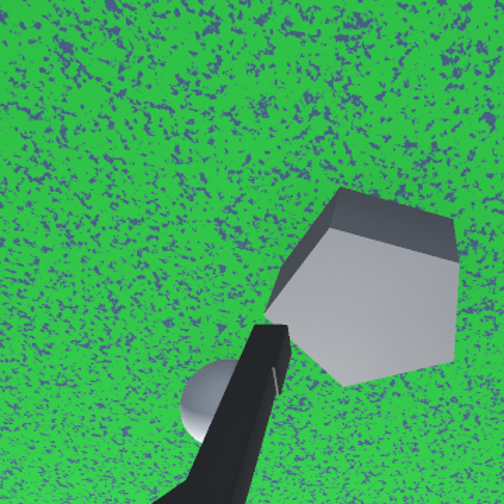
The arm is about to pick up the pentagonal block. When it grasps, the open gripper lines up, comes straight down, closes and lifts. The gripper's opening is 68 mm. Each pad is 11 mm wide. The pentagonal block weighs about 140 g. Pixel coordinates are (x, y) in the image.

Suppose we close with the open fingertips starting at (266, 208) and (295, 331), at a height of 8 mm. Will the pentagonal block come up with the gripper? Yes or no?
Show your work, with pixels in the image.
Way in: clear.
The fingers overlap it by 27 mm from their tips.
They meet a corner or a slope.
That's too steep for friction to hold.
Answer: No
